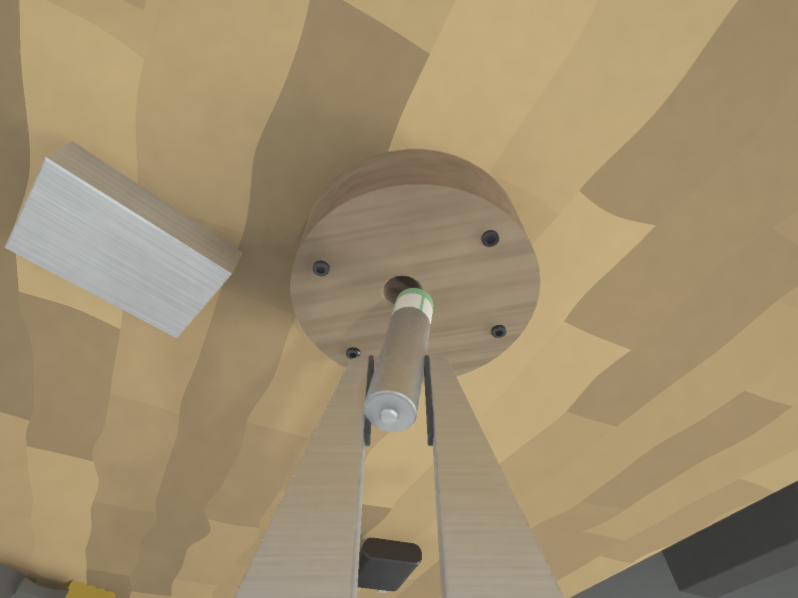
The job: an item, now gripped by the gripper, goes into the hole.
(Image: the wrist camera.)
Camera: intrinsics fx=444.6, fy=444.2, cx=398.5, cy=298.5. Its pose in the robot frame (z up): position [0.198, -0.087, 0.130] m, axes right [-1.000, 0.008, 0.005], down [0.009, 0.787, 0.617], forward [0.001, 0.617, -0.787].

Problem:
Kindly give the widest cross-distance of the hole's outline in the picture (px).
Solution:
37 px

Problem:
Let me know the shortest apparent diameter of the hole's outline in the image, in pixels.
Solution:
30 px

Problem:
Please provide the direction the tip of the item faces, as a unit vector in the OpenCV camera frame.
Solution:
[0.14, -0.47, 0.87]

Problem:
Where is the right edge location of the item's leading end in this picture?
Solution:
(432, 304)

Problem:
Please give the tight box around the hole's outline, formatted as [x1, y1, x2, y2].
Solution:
[383, 277, 420, 306]

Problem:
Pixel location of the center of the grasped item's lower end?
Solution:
(414, 304)

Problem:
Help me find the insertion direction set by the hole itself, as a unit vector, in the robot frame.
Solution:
[0.00, 0.00, -1.00]

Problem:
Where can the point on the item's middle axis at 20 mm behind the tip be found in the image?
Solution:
(405, 344)

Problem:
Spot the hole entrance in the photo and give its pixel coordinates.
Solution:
(402, 292)

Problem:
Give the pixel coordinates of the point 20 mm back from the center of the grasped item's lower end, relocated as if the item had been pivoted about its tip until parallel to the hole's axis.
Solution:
(417, 355)

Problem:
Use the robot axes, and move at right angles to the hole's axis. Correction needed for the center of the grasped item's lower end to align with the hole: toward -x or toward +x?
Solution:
+x

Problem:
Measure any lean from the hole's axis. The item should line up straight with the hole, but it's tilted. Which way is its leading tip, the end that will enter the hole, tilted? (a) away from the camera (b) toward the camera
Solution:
a

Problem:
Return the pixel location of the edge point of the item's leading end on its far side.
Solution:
(414, 319)

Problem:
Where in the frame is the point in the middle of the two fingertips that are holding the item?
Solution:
(399, 361)

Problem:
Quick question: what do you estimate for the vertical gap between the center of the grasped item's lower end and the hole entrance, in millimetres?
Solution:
8 mm

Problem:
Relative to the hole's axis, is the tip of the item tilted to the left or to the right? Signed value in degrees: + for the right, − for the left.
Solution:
+8

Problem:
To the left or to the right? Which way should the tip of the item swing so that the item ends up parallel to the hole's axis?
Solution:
Left

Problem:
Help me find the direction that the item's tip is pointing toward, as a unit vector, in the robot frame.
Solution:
[-0.14, 0.17, -0.98]

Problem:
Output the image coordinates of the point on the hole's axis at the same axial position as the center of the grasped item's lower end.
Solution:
(402, 310)

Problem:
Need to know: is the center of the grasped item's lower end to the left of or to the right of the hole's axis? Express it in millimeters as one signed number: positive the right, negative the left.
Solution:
+4

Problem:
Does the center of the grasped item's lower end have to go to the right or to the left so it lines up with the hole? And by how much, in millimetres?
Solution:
Left, 4 mm

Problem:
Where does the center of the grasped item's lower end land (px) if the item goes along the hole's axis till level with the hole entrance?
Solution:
(413, 286)

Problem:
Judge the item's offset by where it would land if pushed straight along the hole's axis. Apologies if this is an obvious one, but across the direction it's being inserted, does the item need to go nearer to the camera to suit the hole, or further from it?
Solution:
further

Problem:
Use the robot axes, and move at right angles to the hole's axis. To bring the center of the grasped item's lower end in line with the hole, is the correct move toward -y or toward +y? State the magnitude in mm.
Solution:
+y, 2 mm
